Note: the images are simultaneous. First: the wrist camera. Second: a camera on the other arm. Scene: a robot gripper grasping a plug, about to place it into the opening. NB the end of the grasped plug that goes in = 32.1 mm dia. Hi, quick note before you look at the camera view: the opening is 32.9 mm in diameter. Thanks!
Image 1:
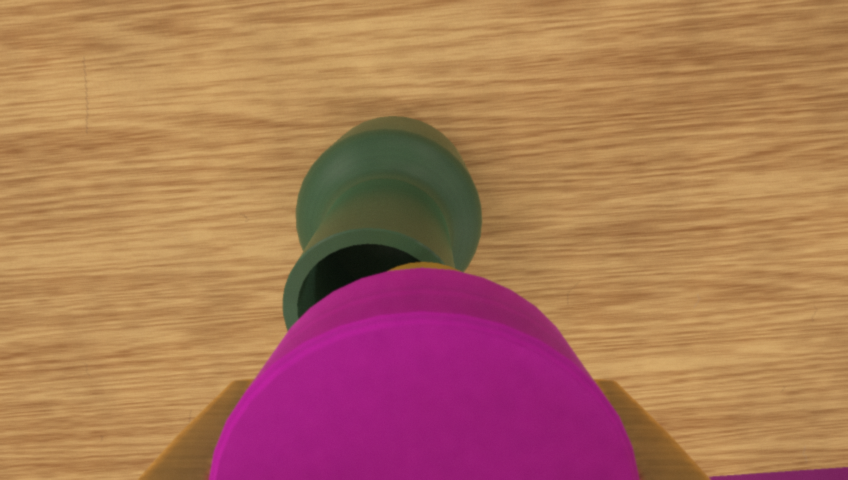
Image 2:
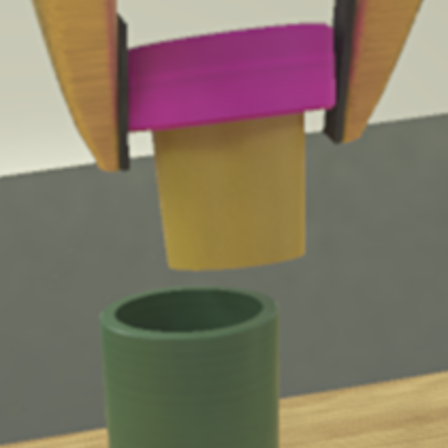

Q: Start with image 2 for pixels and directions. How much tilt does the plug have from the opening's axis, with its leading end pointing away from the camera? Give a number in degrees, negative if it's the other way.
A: -7
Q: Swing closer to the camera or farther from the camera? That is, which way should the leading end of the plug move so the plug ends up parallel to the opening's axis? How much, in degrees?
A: farther, 7 degrees
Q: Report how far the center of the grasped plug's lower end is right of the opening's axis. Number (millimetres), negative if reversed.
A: +11
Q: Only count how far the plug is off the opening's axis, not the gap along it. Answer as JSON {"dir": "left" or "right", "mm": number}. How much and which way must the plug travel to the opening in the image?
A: {"dir": "left", "mm": 11}
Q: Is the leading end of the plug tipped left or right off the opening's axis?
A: right
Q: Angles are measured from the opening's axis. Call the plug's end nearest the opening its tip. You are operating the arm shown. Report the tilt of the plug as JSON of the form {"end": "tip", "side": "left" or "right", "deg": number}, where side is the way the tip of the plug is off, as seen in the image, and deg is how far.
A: {"end": "tip", "side": "right", "deg": 3}
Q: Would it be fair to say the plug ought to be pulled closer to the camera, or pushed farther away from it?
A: pulled
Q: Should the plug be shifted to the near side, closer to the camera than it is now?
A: Yes
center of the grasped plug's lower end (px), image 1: (424, 333)
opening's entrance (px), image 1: (372, 313)
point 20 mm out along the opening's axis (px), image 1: (361, 368)
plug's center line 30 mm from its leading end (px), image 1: (424, 424)
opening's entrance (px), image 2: (188, 309)
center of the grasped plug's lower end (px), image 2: (235, 259)
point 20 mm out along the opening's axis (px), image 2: (184, 220)
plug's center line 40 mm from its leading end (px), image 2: (223, 70)
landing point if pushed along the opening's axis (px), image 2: (236, 302)
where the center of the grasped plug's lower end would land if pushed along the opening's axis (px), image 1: (423, 309)
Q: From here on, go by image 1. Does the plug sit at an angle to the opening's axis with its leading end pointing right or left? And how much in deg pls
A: right, 1 degree
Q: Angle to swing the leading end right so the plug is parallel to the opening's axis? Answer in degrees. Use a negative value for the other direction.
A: -1
